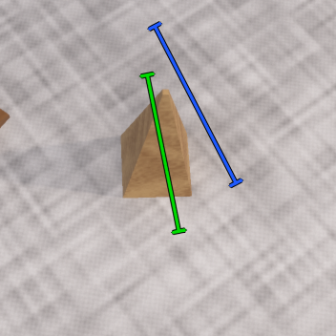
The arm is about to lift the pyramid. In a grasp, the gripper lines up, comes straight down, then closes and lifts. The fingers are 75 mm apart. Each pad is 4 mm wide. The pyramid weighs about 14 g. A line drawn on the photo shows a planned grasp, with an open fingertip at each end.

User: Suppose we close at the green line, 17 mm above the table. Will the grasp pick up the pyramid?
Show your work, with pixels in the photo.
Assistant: Open fingertips: (147, 75) and (178, 231)
Way in: clear.
The fingers overlap it by 51 mm from their tips.
Width at the pads: 23 mm
Once gripped, the pads press on it about 15° from head-on.
Weight: about 14 g
Center of mass: (157, 148), 2 mm horizontally from the middle of where it's gripped
The pads can hold that.
Answer: Yes
